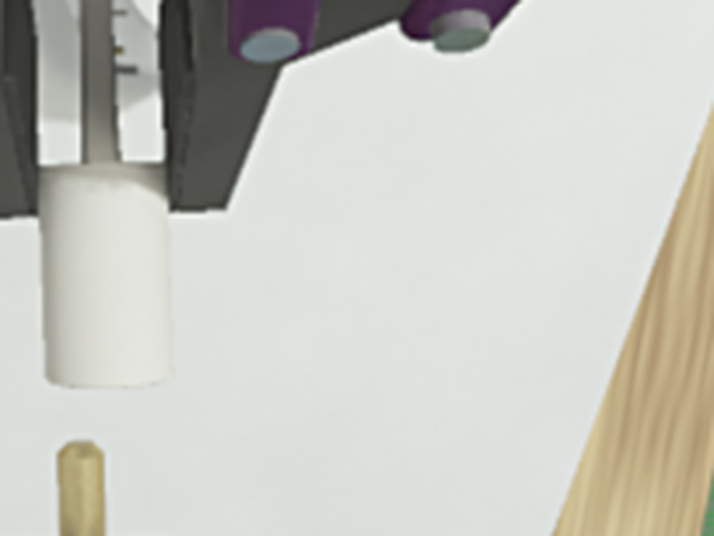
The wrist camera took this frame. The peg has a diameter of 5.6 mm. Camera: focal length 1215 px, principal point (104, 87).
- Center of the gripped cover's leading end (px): (109, 376)
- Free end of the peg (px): (79, 443)
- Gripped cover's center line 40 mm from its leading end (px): (96, 27)
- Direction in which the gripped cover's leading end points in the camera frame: [0.04, 1.00, -0.05]
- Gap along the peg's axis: 7.8 mm
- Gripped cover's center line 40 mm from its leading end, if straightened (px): (96, 27)
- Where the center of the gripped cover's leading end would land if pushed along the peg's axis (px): (111, 446)
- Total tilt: 0°
